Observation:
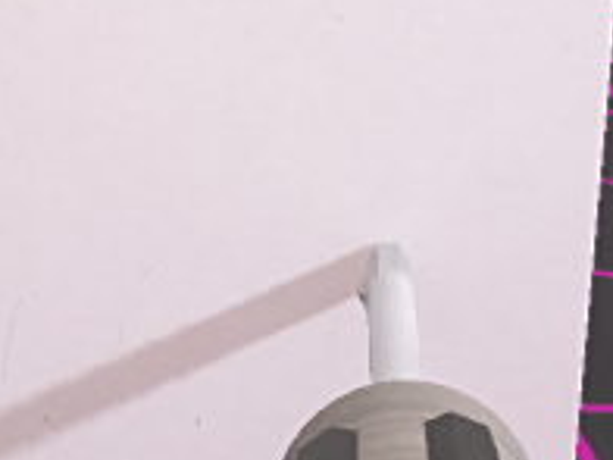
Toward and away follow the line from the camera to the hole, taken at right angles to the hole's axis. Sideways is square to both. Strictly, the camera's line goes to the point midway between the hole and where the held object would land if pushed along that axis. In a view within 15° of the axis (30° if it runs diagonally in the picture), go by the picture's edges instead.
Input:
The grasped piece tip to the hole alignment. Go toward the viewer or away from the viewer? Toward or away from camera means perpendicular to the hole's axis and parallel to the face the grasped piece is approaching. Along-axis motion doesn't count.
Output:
Away
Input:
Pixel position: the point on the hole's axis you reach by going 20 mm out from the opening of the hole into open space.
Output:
(426, 372)
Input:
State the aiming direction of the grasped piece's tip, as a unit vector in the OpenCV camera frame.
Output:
[0.00, -0.04, 1.00]
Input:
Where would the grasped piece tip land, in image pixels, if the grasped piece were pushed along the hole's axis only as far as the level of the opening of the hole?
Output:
(387, 258)
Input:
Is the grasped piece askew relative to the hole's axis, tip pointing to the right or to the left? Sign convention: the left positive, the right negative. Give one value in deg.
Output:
-8
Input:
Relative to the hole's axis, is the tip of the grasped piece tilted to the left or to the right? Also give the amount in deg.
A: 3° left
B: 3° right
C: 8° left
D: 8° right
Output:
D
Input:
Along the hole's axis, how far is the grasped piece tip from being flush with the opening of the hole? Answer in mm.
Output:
0.5 mm
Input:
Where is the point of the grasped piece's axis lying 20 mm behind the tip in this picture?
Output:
(393, 333)
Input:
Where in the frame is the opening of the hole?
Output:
(380, 291)
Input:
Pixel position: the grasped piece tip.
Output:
(388, 260)
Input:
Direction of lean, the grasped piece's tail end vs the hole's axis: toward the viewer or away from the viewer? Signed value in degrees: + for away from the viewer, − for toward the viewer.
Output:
-6
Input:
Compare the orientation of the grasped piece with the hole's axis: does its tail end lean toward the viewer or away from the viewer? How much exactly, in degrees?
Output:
6° toward
